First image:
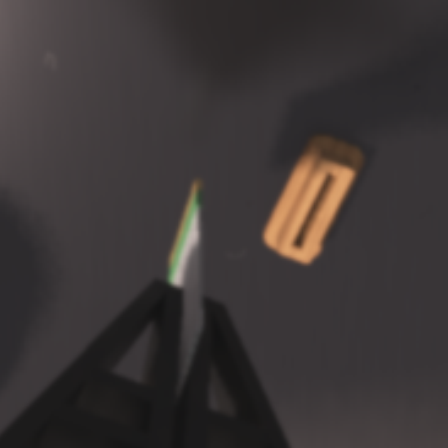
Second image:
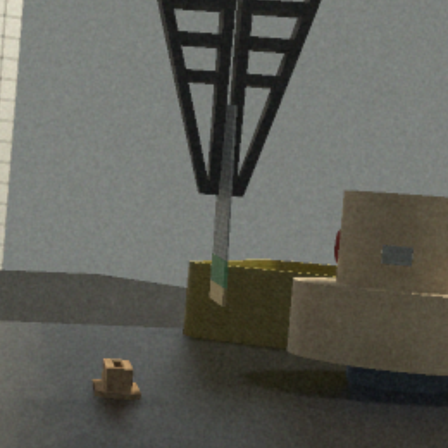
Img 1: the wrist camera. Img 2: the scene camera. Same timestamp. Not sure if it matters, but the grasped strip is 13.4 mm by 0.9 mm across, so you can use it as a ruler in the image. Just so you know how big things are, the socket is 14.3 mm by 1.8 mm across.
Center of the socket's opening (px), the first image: x=315, y=212
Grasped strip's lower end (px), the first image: x=186, y=219
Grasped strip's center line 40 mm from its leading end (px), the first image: x=182, y=362
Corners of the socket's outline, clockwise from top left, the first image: x=328, y=173, x=338, y=177, x=302, y=249, x=292, y=245
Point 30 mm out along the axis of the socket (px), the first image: x=325, y=309
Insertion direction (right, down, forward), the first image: [0.00, -0.29, 0.96]
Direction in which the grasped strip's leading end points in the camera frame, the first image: [-0.06, -0.24, 0.97]
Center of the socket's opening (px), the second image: x=117, y=363
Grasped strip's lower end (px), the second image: x=217, y=301
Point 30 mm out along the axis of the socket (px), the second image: x=128, y=227
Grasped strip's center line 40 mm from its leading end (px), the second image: x=228, y=120
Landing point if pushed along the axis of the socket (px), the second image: x=211, y=370
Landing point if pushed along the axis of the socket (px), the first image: x=192, y=177
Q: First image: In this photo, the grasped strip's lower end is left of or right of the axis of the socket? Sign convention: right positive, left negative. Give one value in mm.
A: -20.1
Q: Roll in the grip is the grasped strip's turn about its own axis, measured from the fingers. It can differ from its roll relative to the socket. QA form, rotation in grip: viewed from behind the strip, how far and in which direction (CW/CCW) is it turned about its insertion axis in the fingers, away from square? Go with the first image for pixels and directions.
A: 5.9° CCW
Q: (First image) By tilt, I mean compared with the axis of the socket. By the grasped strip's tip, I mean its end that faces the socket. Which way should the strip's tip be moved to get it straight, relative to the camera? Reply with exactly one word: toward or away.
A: toward
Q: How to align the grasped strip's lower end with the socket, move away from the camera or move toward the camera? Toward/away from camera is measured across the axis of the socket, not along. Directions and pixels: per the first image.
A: Away
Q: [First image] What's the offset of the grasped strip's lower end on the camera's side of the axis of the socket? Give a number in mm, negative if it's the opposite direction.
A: 6.0
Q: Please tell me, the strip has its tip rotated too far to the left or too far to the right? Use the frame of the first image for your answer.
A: Too far to the left.
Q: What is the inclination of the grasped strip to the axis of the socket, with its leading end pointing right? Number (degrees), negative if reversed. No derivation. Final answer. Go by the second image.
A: 1.5
